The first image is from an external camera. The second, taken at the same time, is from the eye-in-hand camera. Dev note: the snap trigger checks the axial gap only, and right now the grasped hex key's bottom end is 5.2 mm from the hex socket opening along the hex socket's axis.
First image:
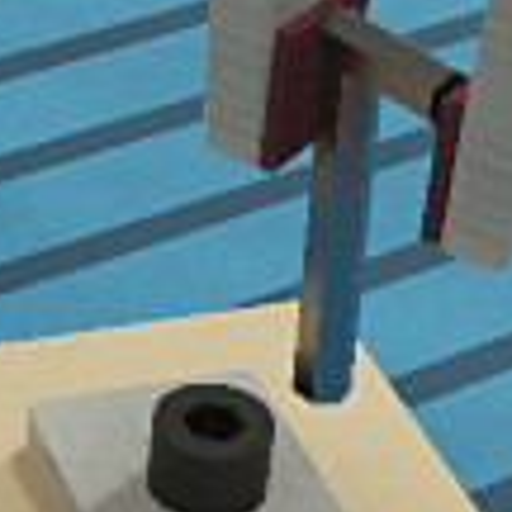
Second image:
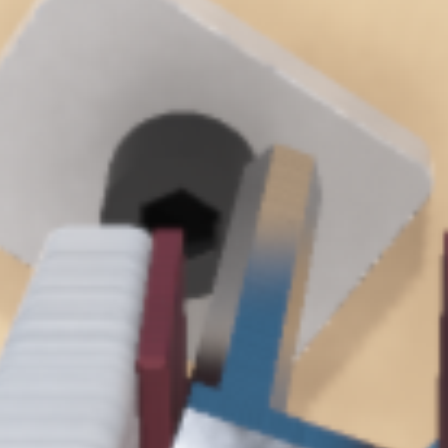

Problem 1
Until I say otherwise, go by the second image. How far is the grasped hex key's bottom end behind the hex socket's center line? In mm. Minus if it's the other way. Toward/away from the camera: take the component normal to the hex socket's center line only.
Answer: -9.3

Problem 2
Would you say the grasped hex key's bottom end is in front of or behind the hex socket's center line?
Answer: In front
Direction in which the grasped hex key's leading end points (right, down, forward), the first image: [-0.05, 0.90, 0.44]
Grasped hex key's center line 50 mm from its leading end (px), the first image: (354,52)
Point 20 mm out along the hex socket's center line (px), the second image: (167,331)
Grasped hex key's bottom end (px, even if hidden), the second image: (283,178)
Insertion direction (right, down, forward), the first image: [-0.07, 0.85, 0.51]
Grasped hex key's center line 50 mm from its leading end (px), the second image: (228,442)
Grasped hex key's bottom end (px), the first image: (321,392)
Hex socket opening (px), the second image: (179,229)
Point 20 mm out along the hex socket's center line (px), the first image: (229,297)

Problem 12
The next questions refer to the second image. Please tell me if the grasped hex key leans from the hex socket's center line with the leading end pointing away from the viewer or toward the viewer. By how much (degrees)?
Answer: Away, 3°

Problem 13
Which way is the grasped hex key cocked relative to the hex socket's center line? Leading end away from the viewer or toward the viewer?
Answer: Away
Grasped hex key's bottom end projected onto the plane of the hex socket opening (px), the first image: (316,424)
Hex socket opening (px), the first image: (214,420)

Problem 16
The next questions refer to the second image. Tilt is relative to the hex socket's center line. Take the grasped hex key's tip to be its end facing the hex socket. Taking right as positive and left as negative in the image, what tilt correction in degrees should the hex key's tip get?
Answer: -4°

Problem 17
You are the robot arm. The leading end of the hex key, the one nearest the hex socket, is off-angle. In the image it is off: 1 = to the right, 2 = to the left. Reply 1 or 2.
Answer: 1

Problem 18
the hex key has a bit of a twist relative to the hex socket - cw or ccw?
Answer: ccw

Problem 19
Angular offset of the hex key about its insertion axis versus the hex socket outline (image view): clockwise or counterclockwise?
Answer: counterclockwise
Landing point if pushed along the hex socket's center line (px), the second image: (284,155)
